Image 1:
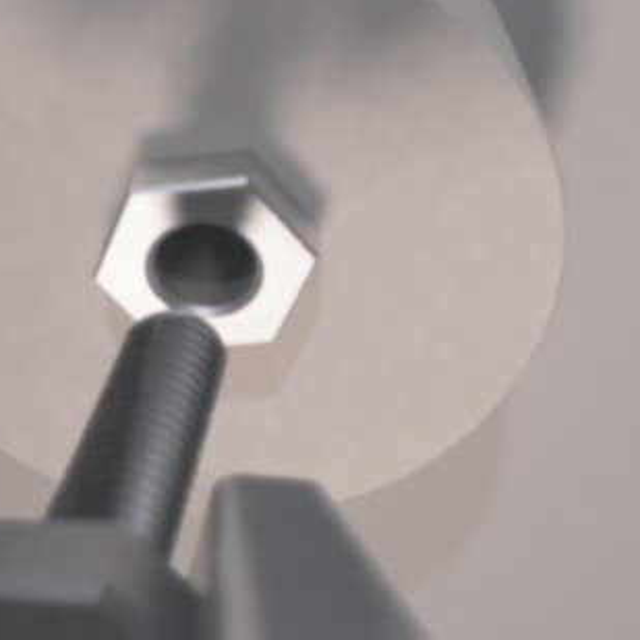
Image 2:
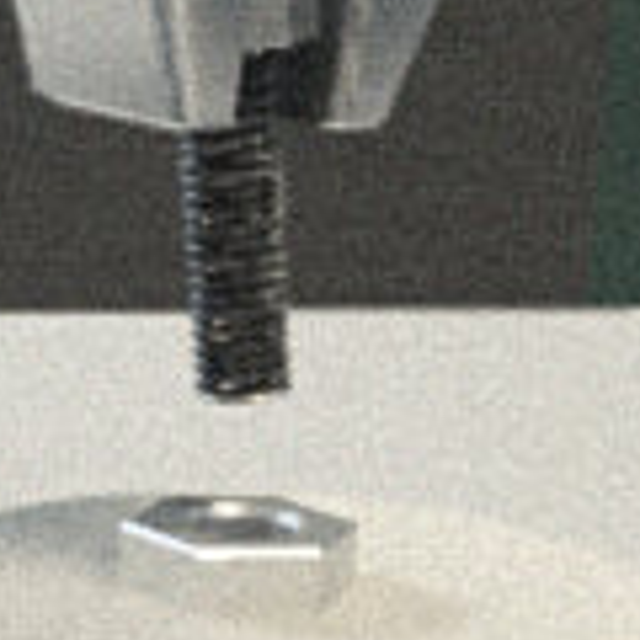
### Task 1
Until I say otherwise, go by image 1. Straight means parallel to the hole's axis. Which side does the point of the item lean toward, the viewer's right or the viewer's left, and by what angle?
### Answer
The viewer's right, 4°

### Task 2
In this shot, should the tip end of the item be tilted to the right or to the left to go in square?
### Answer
It should be tilted to the left.

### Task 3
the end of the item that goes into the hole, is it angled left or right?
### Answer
right

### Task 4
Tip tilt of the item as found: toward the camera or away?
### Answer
As found, the tip is tilted 4° away from the camera.

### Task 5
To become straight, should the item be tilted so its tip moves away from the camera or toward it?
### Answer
It should be tilted so its tip moves toward the camera.

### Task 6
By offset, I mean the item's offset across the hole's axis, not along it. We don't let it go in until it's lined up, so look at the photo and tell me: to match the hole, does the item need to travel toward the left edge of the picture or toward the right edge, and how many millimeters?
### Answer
Toward the right edge, 0.9 mm

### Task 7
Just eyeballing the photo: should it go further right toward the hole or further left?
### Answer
It should go further right.
